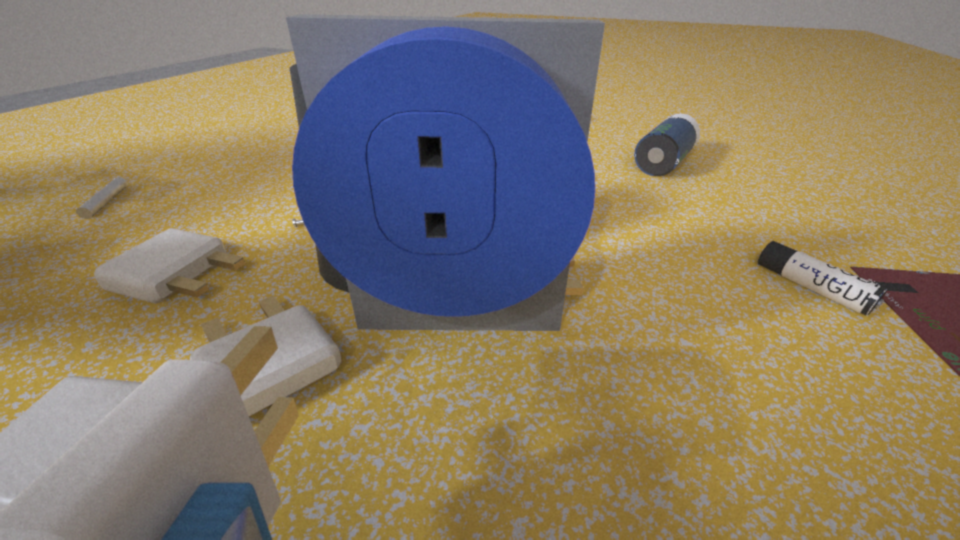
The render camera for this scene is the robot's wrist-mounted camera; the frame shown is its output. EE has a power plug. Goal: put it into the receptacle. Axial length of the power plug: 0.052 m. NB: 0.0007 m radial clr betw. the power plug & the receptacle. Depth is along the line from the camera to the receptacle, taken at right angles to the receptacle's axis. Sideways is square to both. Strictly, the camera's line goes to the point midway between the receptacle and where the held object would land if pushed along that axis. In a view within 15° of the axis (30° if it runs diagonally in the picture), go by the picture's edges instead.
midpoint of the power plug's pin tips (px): [279, 372]
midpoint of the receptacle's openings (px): [433, 190]
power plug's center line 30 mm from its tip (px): [193, 488]
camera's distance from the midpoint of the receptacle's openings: 12.0 cm
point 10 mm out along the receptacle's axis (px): [428, 207]
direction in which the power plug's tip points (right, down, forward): [0.07, -0.47, 0.88]
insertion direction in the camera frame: [-0.01, -0.57, 0.82]
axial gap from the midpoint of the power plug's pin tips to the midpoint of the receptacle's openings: 0.038 m
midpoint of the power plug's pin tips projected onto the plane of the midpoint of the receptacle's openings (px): [328, 277]
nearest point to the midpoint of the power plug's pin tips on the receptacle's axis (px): [412, 272]

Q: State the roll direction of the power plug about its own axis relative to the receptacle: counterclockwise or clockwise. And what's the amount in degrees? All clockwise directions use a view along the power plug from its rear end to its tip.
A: counterclockwise, 1°

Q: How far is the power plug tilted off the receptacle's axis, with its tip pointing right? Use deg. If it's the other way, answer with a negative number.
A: 7

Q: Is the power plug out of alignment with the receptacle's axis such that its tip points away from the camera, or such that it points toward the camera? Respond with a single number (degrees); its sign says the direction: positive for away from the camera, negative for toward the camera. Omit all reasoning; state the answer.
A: 4

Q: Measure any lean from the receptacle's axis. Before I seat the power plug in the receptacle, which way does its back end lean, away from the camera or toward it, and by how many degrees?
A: Toward the camera, by 4 degrees.

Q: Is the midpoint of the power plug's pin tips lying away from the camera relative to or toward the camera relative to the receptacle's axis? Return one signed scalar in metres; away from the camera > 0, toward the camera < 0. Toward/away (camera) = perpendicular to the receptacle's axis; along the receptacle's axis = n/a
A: 0.043
